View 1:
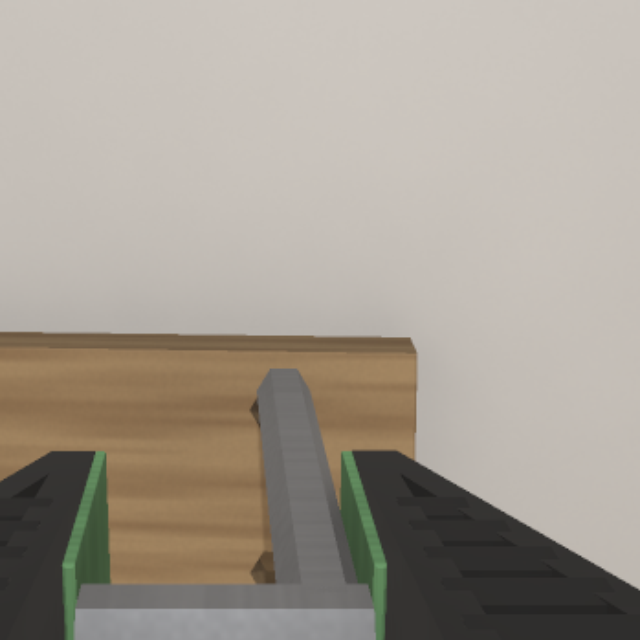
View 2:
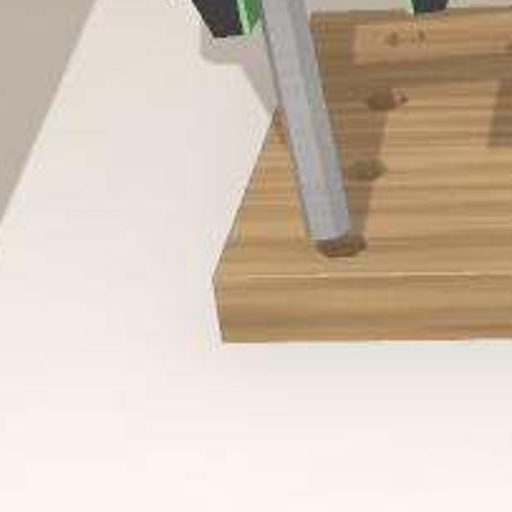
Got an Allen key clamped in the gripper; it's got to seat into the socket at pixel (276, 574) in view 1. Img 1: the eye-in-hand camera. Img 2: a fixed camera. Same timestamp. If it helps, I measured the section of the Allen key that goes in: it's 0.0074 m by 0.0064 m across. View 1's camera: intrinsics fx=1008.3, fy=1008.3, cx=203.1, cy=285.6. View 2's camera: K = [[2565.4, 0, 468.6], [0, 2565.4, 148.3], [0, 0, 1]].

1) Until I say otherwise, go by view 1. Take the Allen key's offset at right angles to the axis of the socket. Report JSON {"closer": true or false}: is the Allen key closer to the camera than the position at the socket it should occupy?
{"closer": true}
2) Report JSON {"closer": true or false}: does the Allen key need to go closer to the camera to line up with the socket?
{"closer": false}
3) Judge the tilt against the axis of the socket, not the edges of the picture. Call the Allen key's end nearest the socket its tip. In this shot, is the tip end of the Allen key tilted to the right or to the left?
It's tilted to the left.
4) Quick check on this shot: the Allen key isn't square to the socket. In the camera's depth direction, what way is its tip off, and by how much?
Toward the camera, 5°
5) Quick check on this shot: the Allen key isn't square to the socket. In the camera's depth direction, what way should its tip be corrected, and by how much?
Away from the camera, 5°
